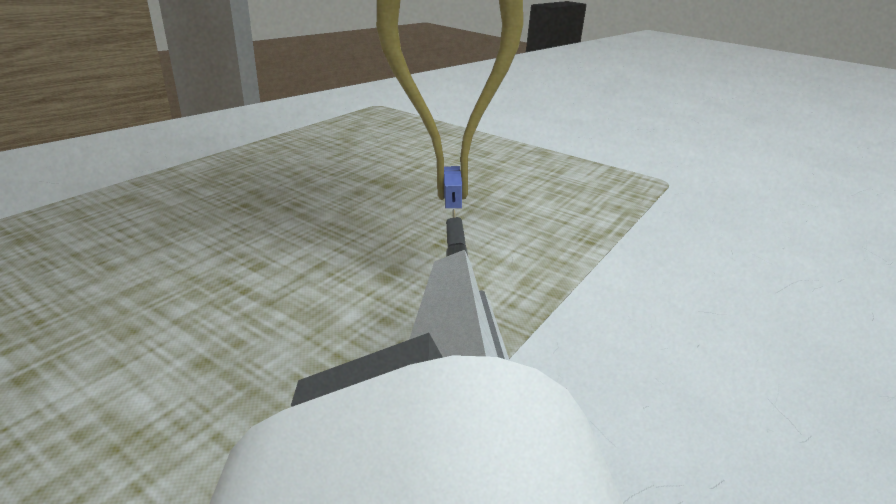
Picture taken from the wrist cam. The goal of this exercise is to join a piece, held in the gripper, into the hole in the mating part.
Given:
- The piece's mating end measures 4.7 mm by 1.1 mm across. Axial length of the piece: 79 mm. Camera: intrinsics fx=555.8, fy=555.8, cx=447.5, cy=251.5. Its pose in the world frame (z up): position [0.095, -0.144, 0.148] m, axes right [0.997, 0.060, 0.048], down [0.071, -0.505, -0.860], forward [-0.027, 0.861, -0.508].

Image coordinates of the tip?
(454, 214)
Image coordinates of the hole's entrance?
(453, 197)
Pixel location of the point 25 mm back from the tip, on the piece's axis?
(456, 242)
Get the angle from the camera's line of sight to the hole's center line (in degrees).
23°
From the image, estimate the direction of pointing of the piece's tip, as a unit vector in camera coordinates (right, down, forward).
[-0.03, -0.48, 0.88]
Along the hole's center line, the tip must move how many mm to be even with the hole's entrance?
8.4 mm
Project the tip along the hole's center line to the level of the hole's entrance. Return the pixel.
(453, 205)
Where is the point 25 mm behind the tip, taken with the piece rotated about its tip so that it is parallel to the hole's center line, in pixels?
(456, 242)
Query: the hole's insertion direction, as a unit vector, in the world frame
[-0.08, 1.00, -0.03]
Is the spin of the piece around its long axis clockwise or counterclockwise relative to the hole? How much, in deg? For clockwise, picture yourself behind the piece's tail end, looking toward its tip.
counterclockwise, 8°
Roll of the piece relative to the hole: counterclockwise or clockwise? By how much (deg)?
counterclockwise, 8°
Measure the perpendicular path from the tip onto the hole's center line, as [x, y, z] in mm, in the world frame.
[-0.2, 0.1, 3.8]
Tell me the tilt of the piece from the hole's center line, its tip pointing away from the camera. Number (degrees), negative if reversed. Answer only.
0
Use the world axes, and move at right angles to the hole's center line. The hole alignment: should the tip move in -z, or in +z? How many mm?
+z, 3.8 mm
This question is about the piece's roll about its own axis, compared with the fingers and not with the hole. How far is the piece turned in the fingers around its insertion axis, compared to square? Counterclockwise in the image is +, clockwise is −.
-14°
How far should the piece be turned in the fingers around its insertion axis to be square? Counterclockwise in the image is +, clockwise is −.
14°
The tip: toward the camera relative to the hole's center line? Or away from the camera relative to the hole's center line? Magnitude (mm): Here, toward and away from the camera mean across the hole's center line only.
away, 3.8 mm
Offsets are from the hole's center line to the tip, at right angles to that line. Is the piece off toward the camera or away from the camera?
away from the camera
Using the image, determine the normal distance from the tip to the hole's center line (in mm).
3.8 mm
